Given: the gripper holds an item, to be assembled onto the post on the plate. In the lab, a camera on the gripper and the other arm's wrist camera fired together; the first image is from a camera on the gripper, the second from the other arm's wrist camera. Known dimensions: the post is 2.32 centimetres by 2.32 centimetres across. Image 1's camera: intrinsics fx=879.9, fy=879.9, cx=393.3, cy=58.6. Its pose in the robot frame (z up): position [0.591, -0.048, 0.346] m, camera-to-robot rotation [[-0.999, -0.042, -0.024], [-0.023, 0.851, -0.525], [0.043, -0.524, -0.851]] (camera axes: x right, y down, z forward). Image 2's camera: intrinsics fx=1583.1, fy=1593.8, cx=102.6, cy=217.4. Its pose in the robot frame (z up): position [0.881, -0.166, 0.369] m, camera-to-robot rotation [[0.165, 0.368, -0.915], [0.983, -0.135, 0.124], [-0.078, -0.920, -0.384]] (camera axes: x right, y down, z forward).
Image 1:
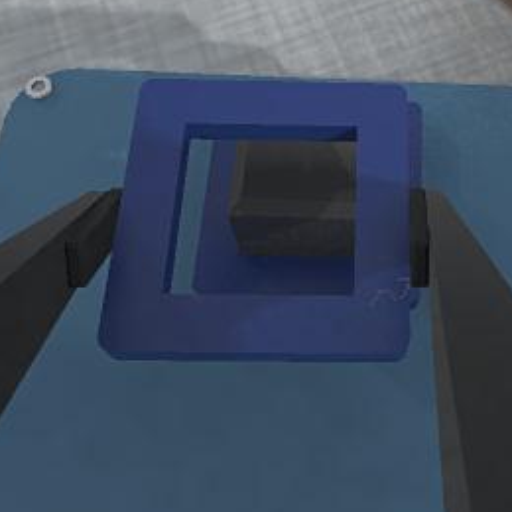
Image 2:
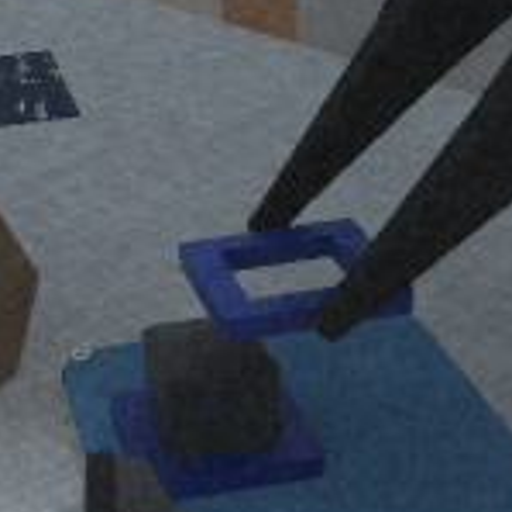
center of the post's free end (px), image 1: (309, 142)
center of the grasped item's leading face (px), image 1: (268, 219)
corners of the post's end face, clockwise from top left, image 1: (254, 86), (373, 91), (369, 202), (241, 197)
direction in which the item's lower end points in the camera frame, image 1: [-0.05, 0.52, 0.85]
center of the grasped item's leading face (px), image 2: (292, 288)
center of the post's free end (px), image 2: (207, 338)
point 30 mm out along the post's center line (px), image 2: (199, 200)
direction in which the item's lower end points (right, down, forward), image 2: [0.08, 0.92, 0.38]
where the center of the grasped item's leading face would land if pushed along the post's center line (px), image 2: (293, 335)
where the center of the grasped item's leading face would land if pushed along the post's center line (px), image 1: (273, 245)
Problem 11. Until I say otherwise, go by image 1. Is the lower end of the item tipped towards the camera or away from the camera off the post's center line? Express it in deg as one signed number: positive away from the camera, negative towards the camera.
0
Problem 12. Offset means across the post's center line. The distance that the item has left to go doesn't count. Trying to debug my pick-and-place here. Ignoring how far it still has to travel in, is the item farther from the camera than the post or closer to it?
Closer
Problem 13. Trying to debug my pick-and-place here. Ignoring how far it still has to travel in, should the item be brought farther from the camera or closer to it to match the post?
Farther
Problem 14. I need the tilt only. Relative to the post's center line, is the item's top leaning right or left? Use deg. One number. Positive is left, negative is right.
0
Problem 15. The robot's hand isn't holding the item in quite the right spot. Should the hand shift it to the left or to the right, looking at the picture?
It should shift it to the right.
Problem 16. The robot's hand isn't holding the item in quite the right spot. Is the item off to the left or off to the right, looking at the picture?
It's off to the left.
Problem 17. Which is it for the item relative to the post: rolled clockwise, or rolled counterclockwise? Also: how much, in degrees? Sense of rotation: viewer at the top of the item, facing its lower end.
1 degree counterclockwise
